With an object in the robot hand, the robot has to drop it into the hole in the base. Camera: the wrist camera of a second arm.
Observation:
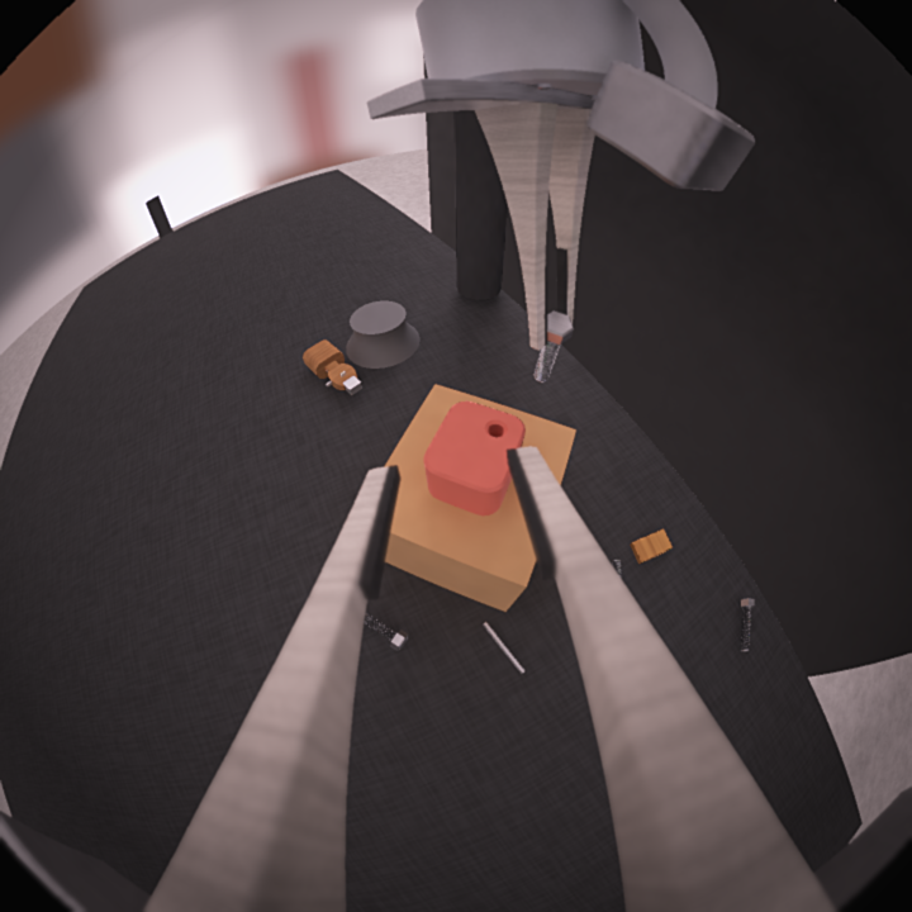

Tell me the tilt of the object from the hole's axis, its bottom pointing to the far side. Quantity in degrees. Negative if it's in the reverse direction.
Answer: 14
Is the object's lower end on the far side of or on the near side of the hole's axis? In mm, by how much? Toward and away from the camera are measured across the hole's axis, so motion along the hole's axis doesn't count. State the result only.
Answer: far side, 29.3 mm
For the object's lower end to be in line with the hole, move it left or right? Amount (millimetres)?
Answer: left, 17.5 mm
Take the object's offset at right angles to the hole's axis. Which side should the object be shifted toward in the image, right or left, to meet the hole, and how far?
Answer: Left, 17.5 mm
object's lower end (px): [541, 375]
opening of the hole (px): [496, 428]
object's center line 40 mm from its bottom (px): [556, 328]
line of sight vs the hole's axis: 37°
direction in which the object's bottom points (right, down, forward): [0.03, 0.32, 0.95]
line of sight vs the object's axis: 33°
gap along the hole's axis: 14.3 mm
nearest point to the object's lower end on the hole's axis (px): [498, 410]
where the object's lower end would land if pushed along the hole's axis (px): [536, 393]
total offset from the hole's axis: 34.2 mm
